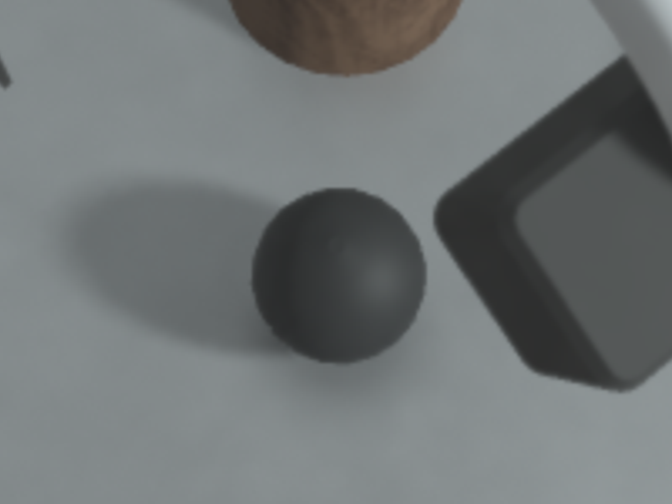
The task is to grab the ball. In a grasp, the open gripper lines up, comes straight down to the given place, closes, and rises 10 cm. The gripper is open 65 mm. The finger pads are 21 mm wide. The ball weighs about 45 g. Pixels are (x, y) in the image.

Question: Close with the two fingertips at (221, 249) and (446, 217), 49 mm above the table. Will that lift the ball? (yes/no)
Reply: no
